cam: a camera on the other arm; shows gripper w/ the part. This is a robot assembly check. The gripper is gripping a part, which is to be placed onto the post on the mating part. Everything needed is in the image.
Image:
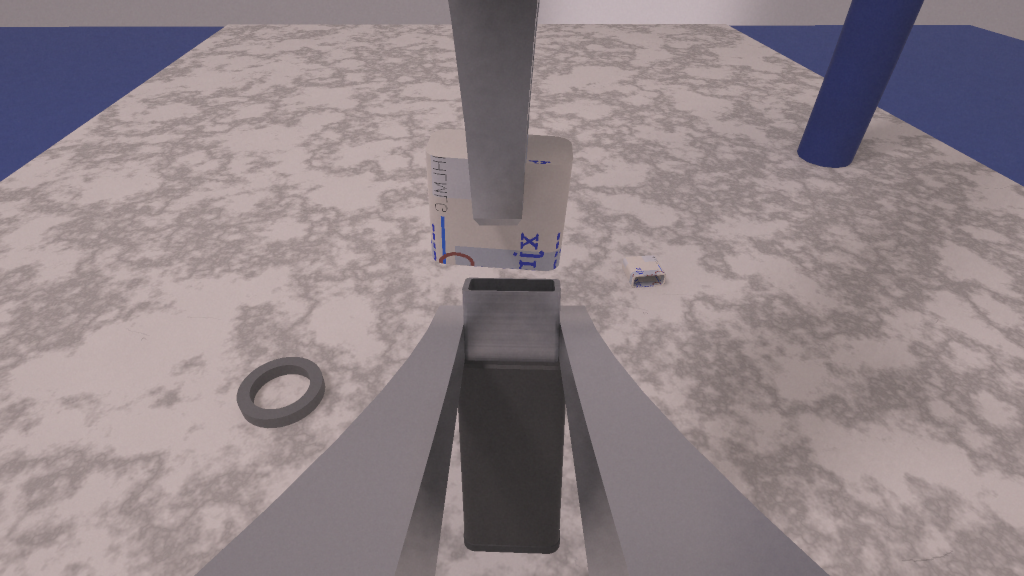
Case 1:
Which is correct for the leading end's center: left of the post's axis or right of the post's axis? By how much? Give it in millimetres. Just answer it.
Left, 2.9 mm
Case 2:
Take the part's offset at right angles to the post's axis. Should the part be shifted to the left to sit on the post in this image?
No
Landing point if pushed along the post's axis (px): [497, 295]
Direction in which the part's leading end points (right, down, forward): [-0.05, 0.77, 0.64]
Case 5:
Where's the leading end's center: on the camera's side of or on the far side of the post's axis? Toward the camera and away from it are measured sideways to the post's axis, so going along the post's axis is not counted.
Camera's side
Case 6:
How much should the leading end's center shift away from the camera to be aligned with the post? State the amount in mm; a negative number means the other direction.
+5.2
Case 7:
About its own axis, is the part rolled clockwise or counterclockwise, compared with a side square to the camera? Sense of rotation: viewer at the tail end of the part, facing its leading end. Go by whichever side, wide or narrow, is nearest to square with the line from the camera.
Clockwise
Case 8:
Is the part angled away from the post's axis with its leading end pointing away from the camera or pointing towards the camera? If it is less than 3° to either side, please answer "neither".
Away
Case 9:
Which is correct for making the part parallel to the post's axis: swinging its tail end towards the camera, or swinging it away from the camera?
Away
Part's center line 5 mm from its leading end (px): [497, 228]
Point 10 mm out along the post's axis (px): [511, 238]
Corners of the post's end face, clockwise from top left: [465, 277], [559, 278], [561, 292], [461, 291]
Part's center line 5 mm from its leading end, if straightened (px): [496, 225]
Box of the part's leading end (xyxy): [429, 231, 559, 273]
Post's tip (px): [511, 284]
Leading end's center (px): [496, 251]
